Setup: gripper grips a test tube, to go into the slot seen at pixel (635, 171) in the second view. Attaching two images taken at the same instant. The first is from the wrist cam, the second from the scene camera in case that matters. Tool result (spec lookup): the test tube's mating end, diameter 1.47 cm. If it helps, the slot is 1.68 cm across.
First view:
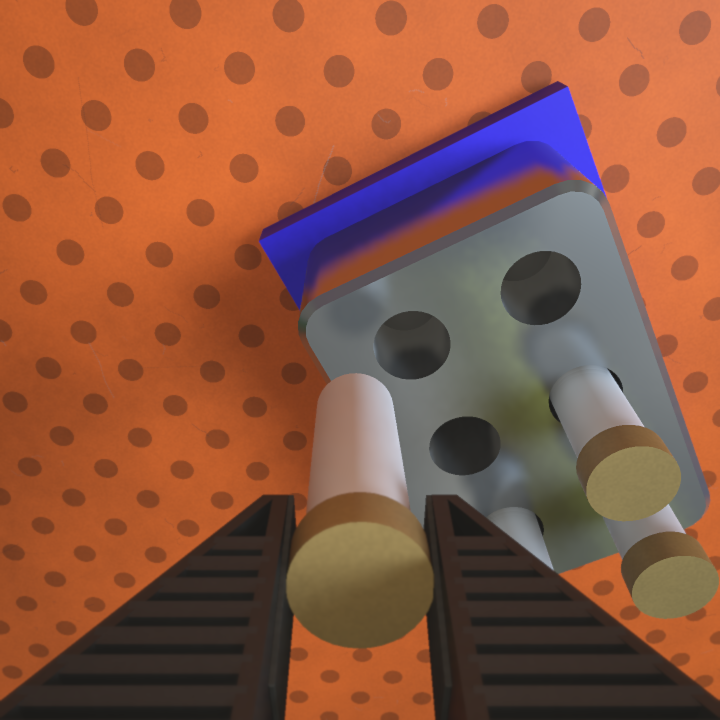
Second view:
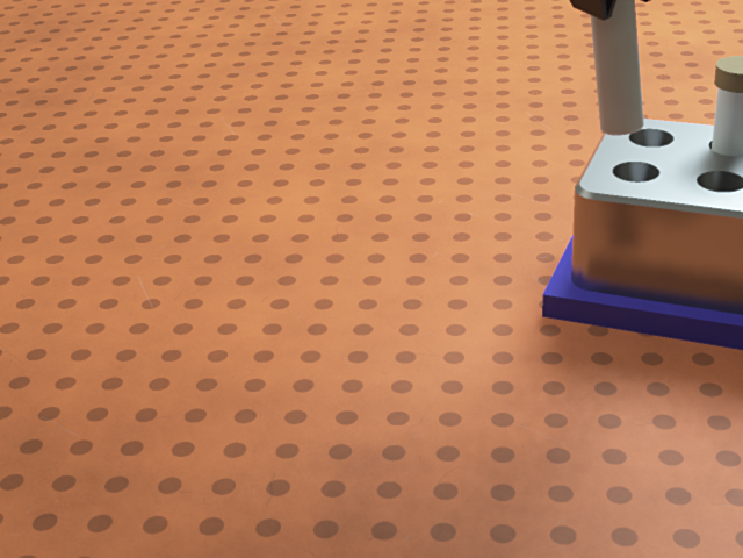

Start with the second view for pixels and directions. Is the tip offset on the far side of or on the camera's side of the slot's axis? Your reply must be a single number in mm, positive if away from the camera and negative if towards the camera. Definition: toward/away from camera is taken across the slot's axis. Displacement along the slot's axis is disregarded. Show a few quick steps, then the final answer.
The second view: tip at (622, 129), slot at (635, 171)
The first view: tip at (355, 407), slot at (412, 346)
Let g be the gap along the axis, d the offset away from the second view's camera, and s the offset to the right in the second view
s ≈ -5.6 mm
In the second view it looks 14.3 mm out along the axis: 0.9 g + 0.44 d = 14.3
In the first view it looks -12.7 mm across the axis (right is positive): 0.89 d + 0.45 s = -12.7
Solving: g = 21.5 mm, d = -11.4 mm
So: -11.4

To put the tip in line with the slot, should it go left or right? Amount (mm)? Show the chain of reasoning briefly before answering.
Tip at (622, 129), slot at (635, 171)
Gap along the axis ≈ 21.6 mm
Pushed straight in, it lands at (619, 185)
Its miss has a component of 16.1 px left
Scale that way ≈ 2.88 px/mm
Offset = 16.1 / 2.88 = 5.6 mm
So: 5.6 mm right

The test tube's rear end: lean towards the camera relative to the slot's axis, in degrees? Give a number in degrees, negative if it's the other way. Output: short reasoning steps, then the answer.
Tip at (622, 129)
30 mm back along its center line: (615, 42)
If it were straight, that would be at (627, 45)
The difference has a component of 3.5 px away from the camera
At about 1.07 px/mm, that's 3.5 / 1.07 = 3.3 mm
Its rear end leans asin(3.3 / 30) = 6° that way, so its tip points towards the camera
So: -6

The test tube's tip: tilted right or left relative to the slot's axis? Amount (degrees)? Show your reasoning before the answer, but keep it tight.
Tip at (622, 129)
30 mm back along its center line: (615, 42)
If it were straight, that would be at (627, 45)
The difference has a component of 12.3 px left
At about 3.1 px/mm, that's 12.3 / 3.1 = 4.0 mm
Its rear end leans asin(4.0 / 30) = 8° that way, so its tip points right
So: 8° right

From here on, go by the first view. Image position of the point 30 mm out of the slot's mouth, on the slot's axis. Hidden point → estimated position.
(423, 421)

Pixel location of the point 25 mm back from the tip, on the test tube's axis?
(356, 465)

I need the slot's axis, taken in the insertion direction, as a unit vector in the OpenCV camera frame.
[-0.01, -0.47, 0.88]

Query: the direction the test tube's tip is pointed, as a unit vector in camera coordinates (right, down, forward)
[-0.02, -0.31, 0.95]

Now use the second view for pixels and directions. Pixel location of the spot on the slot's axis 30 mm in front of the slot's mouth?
(641, 93)

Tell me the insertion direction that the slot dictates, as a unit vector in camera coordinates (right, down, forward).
[0.06, 0.85, 0.52]

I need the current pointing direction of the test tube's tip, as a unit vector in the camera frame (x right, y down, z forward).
[0.17, 0.90, 0.40]

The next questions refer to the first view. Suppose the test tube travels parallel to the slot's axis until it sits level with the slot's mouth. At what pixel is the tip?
(354, 355)

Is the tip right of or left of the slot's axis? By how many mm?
12.6 mm left

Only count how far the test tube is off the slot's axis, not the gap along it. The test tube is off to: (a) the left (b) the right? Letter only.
a
